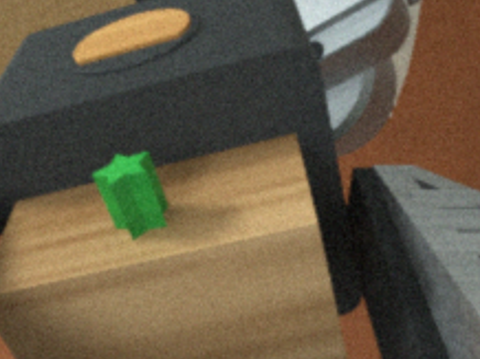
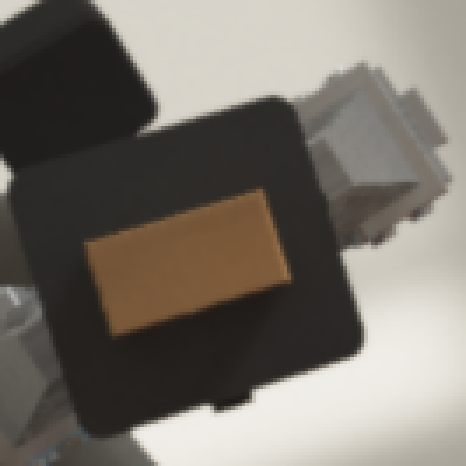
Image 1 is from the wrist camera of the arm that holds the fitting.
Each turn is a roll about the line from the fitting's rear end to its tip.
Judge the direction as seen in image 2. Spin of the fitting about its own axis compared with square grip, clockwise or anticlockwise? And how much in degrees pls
16 degrees clockwise

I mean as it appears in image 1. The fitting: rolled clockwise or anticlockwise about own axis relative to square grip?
Anticlockwise
